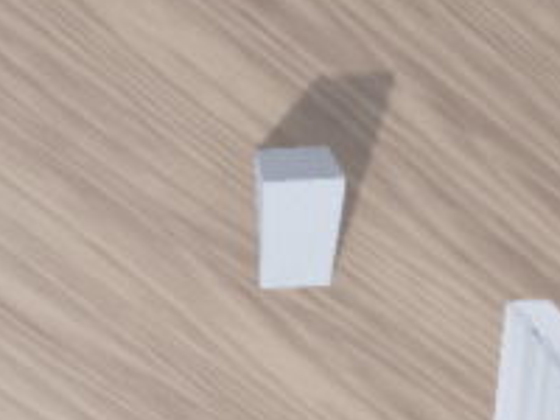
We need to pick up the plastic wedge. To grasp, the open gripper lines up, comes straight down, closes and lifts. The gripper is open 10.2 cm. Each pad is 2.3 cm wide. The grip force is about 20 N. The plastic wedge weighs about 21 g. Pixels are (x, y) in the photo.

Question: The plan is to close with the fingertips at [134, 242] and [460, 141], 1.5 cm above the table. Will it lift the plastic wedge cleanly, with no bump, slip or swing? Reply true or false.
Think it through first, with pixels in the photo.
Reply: Way in: clear.
The fingers overlap it by 2.5 cm from their tips.
Width at the pads: 2.7 cm
Once gripped, the pads press on it head-on.
Weight: about 21 g
Center of mass: [296, 209], 0.8 cm horizontally from the middle of where it's gripped
The pads can hold that.
Answer: true
